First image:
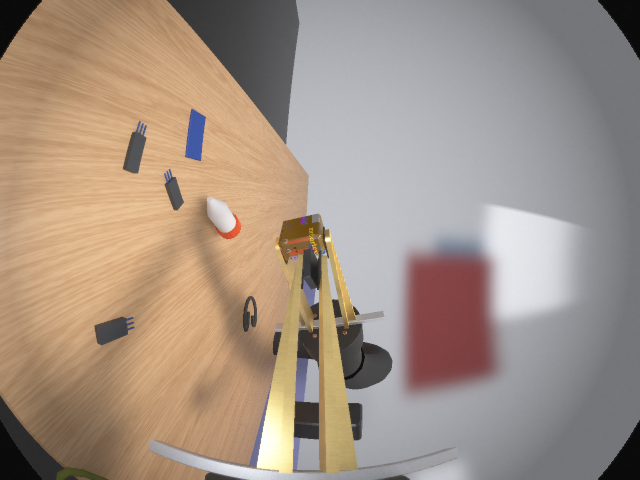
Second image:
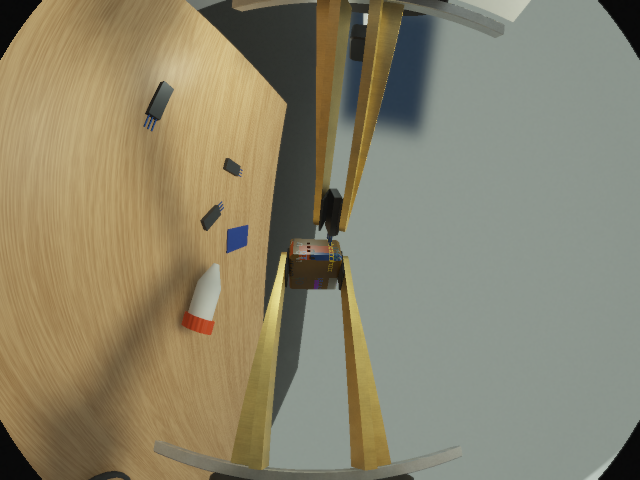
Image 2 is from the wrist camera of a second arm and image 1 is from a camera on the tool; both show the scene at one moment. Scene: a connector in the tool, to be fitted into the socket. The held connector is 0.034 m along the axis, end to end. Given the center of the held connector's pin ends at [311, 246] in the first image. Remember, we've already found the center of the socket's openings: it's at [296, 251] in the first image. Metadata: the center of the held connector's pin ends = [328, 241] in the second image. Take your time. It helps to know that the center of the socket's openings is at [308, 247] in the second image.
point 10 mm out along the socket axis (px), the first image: [295, 261]
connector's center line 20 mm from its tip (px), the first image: [311, 266]
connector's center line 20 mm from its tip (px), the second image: [332, 214]
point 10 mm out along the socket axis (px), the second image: [309, 234]
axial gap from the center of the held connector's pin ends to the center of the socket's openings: 1.8 mm
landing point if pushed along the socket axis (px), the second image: [328, 244]
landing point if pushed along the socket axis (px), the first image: [311, 244]

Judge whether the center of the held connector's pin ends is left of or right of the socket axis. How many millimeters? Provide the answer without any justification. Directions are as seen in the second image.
12.1 mm right

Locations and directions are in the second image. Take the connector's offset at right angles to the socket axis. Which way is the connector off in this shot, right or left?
It's off to the right.

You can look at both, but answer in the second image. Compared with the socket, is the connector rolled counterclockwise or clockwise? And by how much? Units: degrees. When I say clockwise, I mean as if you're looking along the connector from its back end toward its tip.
Can't tell exactly from this view: somewhere between 10° clockwise and 18° counterclockwise. A closer look or another angle would help.

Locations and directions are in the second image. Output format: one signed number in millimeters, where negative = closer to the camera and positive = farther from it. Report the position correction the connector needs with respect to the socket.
-5.1

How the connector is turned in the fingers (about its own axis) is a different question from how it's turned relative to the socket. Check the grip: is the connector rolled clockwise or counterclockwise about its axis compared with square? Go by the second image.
counterclockwise

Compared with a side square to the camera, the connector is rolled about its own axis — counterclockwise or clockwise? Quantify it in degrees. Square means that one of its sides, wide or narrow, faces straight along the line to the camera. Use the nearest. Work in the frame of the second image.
Unclear from this view: probably between 11° counterclockwise and 39° counterclockwise. I'd look again from closer, or from another side.

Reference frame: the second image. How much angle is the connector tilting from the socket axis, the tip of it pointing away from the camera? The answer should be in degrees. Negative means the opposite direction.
0

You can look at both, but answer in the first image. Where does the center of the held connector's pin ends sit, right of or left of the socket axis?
right

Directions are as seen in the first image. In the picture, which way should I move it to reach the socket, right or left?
left
